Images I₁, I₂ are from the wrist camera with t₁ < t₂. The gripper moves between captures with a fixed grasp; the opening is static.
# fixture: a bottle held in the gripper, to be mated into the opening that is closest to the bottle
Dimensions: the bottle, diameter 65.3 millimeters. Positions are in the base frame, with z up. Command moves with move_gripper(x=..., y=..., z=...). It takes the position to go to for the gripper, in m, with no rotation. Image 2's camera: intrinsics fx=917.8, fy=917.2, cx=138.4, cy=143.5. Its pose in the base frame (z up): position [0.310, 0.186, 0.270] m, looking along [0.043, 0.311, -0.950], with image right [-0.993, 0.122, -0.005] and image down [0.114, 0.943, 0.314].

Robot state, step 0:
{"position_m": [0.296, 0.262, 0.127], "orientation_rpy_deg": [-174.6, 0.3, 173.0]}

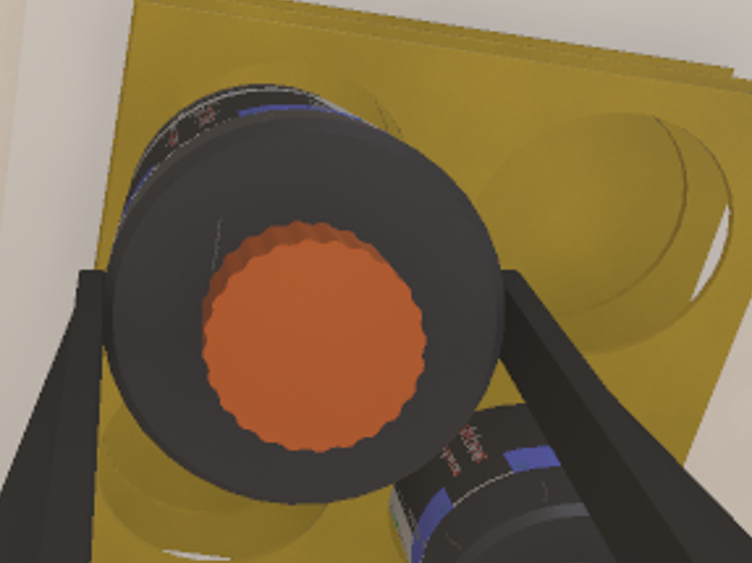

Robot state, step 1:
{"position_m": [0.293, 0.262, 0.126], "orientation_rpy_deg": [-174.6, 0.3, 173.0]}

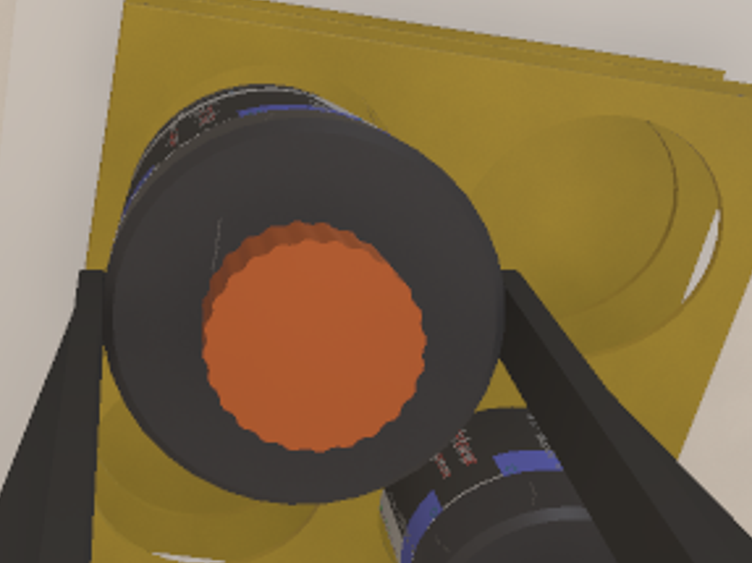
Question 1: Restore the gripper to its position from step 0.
move_gripper(x=0.296, y=0.262, z=0.127)
